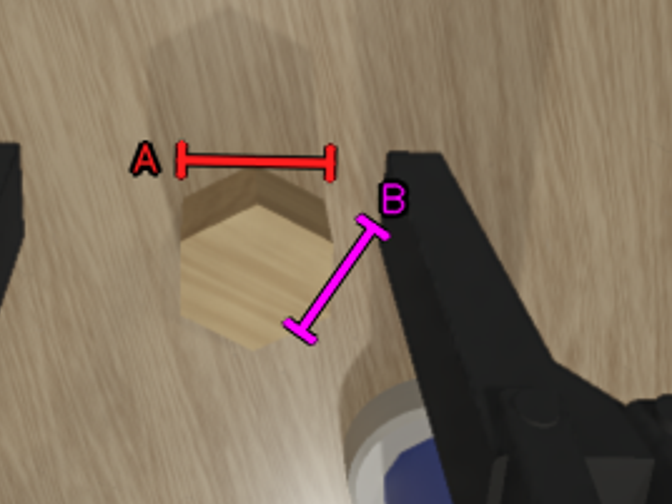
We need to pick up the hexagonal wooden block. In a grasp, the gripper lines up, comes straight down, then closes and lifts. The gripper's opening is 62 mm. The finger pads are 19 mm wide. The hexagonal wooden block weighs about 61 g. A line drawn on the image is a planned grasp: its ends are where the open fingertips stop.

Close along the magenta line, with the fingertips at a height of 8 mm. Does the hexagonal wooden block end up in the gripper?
No
